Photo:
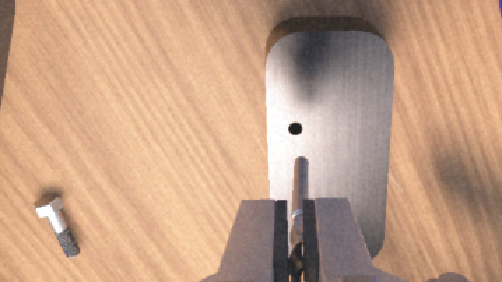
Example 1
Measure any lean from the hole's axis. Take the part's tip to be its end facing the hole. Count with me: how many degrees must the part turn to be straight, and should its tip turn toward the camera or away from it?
3 degrees, away from the camera.
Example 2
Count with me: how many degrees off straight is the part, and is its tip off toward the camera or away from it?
3 degrees, toward the camera.
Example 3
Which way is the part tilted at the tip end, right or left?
Right
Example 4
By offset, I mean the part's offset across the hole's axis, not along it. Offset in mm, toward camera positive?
-0.8 mm
